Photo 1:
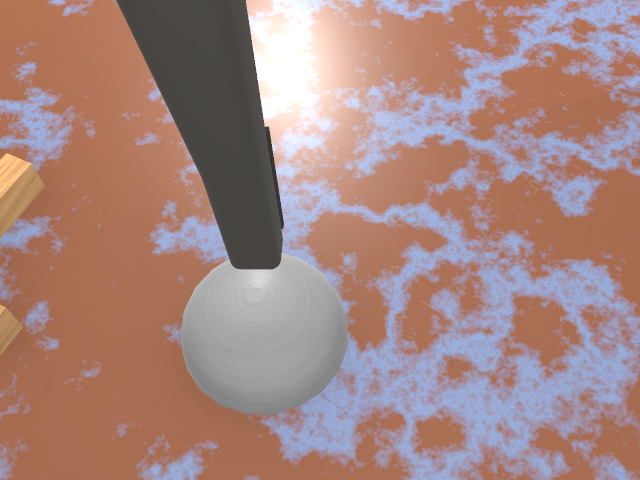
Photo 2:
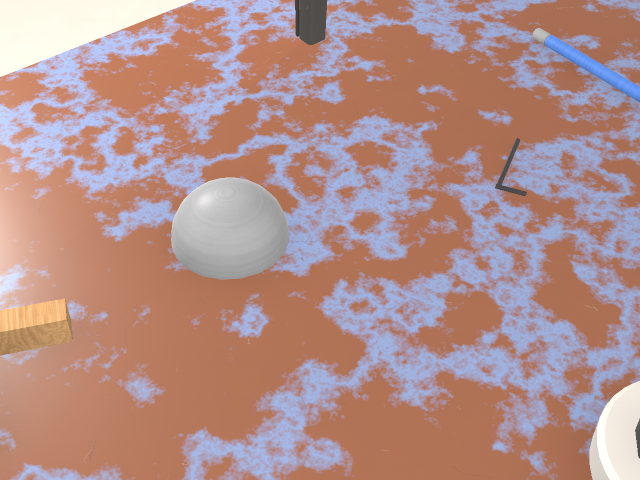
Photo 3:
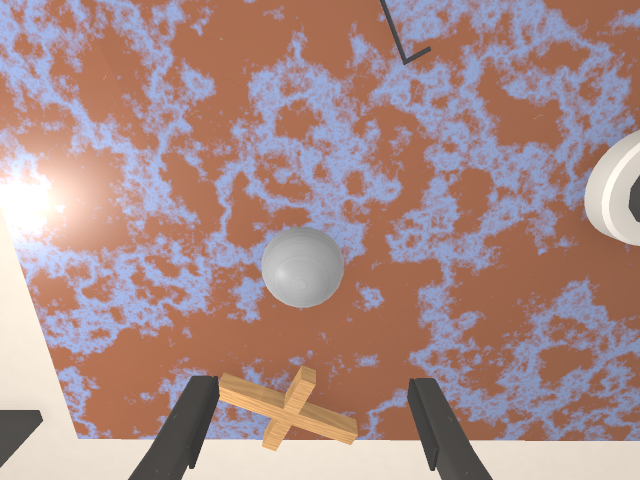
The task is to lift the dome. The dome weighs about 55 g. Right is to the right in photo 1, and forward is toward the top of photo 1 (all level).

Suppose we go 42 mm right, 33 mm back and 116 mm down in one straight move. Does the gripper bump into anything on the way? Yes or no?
No
